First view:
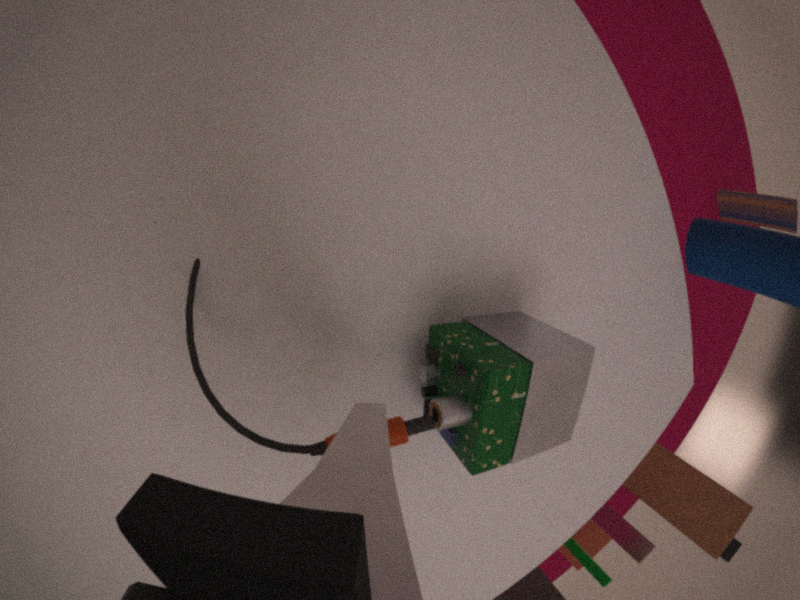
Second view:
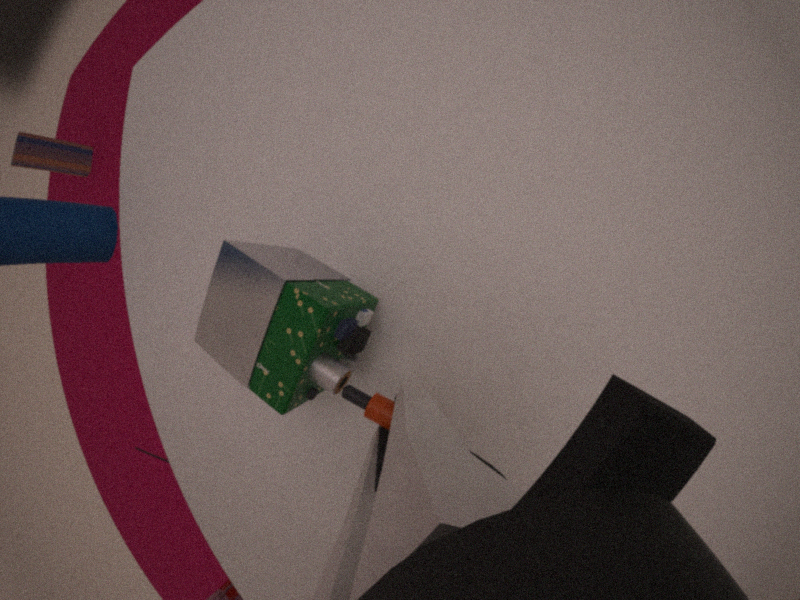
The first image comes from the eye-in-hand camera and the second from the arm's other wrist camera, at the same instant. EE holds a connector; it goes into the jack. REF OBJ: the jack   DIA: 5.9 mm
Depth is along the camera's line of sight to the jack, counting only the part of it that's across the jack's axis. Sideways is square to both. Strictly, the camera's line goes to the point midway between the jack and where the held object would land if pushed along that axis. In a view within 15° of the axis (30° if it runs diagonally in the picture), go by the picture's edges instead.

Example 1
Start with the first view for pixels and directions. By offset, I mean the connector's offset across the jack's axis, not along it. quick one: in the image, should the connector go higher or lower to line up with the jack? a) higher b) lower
a
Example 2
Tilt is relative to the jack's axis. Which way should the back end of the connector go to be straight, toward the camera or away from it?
Toward the camera, by 3°.
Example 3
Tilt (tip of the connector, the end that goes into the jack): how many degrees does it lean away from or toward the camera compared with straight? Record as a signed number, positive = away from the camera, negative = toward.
-3°
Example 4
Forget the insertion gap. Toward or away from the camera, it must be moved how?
Away from the camera
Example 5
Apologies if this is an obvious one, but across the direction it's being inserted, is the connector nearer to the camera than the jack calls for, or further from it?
nearer
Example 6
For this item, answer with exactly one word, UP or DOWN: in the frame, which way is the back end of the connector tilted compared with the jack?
DOWN
